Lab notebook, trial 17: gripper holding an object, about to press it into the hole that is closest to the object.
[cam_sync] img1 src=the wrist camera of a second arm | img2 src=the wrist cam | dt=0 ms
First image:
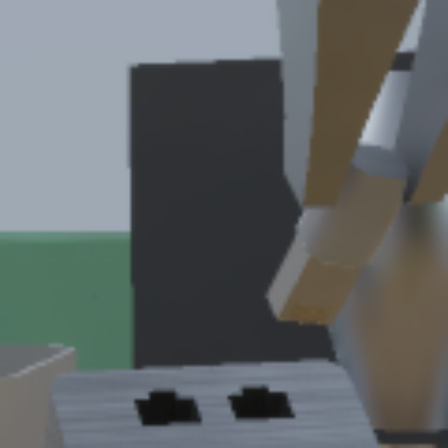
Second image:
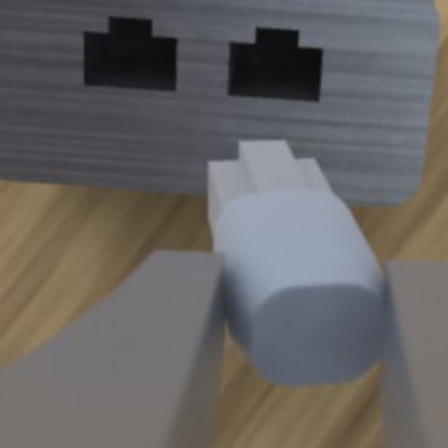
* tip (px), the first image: (299, 311)
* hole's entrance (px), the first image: (261, 406)
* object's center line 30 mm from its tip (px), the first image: (369, 176)
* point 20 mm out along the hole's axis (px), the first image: (282, 329)
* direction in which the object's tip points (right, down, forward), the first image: [-0.31, 0.66, 0.69]
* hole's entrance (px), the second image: (275, 72)
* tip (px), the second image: (260, 187)
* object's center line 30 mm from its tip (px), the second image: (311, 317)
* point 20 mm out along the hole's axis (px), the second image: (267, 119)
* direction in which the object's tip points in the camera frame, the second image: [-0.18, -0.41, 0.90]
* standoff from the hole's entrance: 28.7 mm
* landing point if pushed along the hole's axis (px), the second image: (272, 107)
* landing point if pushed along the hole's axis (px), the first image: (267, 423)
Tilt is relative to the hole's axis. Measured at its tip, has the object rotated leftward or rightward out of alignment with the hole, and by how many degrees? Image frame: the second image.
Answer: Leftward, 11°
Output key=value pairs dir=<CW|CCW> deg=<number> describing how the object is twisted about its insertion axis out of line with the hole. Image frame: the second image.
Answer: dir=CCW deg=2
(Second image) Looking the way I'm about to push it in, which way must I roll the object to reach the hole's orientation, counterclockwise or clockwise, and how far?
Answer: Clockwise, 2°.
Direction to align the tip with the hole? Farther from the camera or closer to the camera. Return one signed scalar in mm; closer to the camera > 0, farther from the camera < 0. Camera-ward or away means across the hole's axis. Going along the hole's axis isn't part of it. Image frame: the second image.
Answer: 4.9
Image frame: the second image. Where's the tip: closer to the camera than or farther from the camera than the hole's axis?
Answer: farther
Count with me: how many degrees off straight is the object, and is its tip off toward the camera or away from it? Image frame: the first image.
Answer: 6 degrees, toward the camera.
